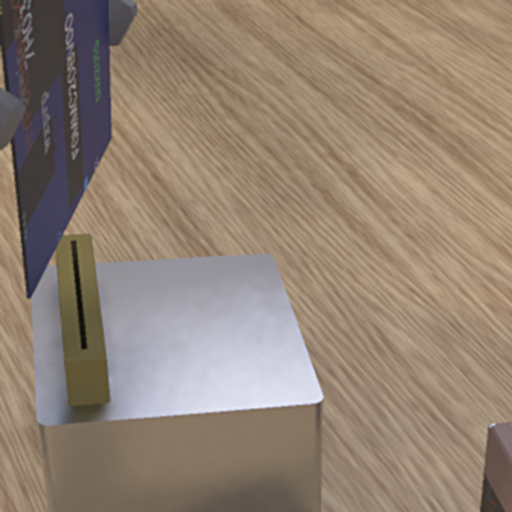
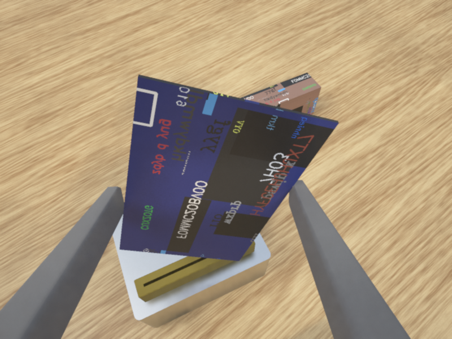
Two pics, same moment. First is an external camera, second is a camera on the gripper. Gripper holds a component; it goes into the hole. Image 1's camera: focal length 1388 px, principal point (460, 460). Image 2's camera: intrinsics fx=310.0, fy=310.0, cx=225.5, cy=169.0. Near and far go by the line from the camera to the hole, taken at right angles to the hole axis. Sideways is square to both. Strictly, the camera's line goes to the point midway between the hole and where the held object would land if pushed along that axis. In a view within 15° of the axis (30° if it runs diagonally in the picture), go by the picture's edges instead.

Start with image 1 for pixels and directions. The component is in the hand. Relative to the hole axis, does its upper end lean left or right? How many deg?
Right, 1°
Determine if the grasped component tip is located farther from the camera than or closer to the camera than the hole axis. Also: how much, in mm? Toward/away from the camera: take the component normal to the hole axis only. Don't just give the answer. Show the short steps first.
Image 1: leading end at (71, 214), hole at (78, 291)
Image 2: leading end at (182, 254), hole at (196, 261)
Let g be the gap along the axis, d the offset away from image 1's camera, and s the offset to the right in image 1
s ≈ 0.1 mm
In image 1 it looks 17.4 mm out along the axis: 0.89 g + 0.46 d = 17.4
In image 2 it looks -4.8 mm across the axis (right is positive): -1.0 d - 0.01 s = -4.8
Solving: g = 17.1 mm, d = 4.8 mm
Final answer: Farther, 4.8 mm
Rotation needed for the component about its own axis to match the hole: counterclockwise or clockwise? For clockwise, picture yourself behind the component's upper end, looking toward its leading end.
Counterclockwise
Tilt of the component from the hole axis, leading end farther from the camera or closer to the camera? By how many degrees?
Farther, 21°
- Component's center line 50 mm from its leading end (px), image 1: (60, 36)
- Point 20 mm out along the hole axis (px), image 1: (70, 211)
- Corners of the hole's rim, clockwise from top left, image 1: (70, 242), (76, 241), (87, 347), (80, 347)
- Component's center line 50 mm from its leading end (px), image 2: (210, 186)
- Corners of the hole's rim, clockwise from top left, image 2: (144, 283), (243, 238), (244, 241), (145, 286)
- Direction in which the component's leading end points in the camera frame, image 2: [-0.29, 0.65, 0.70]
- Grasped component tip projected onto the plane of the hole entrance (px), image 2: (187, 265)
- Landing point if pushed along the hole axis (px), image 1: (77, 281)
